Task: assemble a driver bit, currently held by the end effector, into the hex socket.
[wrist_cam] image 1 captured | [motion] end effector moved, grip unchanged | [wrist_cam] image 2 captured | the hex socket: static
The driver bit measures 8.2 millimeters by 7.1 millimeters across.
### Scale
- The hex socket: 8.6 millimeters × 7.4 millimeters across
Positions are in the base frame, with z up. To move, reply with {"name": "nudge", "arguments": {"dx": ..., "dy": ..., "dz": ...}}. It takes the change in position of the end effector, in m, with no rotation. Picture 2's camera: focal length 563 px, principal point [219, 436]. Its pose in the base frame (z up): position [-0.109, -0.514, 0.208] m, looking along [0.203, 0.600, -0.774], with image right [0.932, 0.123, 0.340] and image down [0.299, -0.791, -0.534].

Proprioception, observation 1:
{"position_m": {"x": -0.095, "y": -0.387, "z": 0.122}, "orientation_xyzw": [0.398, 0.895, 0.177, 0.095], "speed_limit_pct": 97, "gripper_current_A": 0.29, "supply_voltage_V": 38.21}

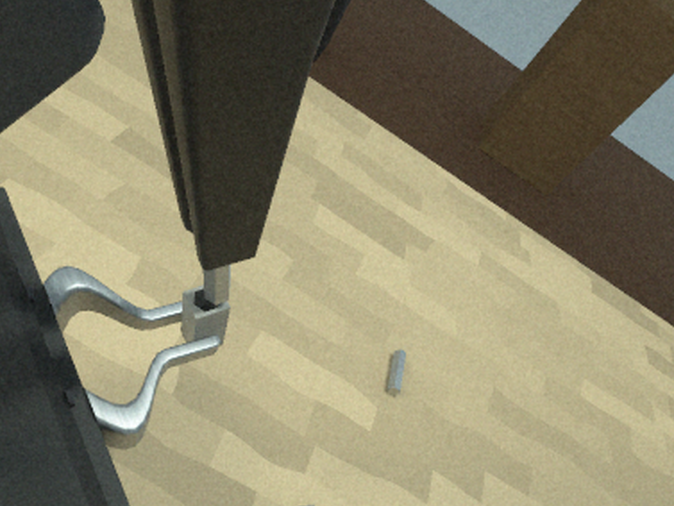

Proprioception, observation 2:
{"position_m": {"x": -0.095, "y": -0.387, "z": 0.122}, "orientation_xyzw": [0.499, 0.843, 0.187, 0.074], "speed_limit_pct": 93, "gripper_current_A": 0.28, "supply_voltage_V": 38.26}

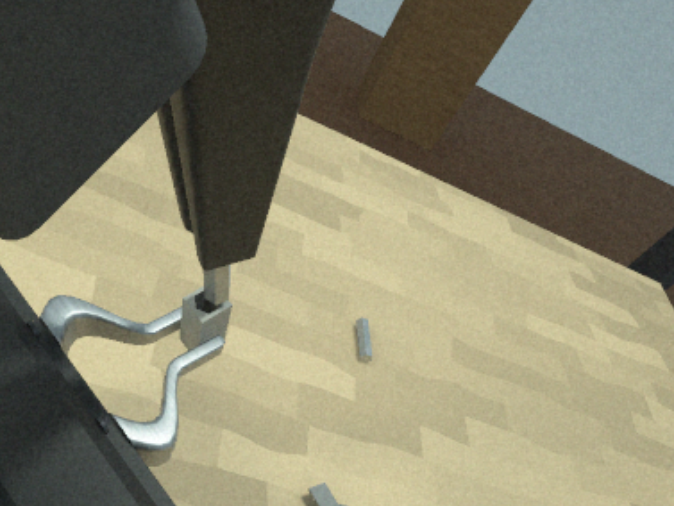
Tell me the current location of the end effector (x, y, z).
{"x": -0.095, "y": -0.387, "z": 0.122}
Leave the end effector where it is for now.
{"name": "nudge", "arguments": {"dx": 0.000, "dy": 0.000, "dz": 0.000}}
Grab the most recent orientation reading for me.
[0.499, 0.843, 0.187, 0.074]
